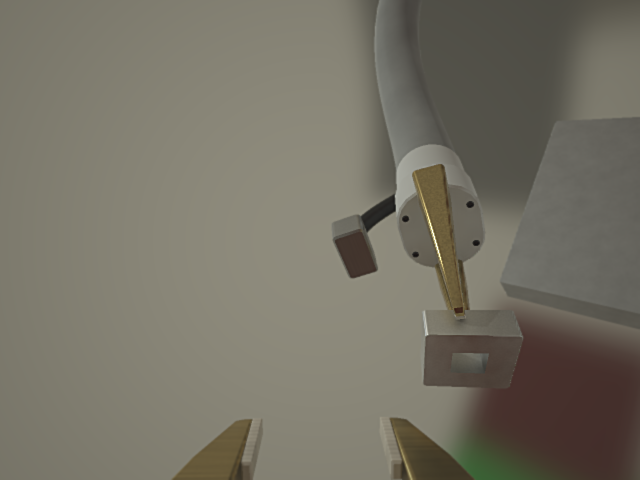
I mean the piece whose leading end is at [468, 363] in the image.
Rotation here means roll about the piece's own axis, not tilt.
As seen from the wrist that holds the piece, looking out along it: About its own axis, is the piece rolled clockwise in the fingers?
no
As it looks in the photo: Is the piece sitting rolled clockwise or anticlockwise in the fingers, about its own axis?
clockwise
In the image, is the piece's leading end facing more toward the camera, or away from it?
toward
